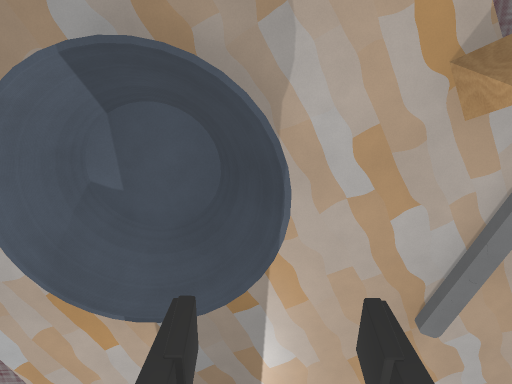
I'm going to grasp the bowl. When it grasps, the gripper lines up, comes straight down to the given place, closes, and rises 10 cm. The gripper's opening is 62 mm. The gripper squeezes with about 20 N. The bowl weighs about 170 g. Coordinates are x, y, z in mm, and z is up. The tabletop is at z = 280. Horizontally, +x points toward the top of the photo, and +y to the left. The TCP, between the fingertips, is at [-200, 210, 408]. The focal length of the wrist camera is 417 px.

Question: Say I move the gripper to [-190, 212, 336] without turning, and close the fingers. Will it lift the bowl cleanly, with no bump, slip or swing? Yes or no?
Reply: No

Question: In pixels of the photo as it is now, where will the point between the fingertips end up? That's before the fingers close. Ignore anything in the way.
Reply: [268, 211]

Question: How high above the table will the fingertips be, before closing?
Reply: 56 mm

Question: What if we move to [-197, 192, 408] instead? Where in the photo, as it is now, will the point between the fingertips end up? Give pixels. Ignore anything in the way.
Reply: [326, 316]

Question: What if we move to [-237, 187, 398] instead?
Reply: [327, 372]
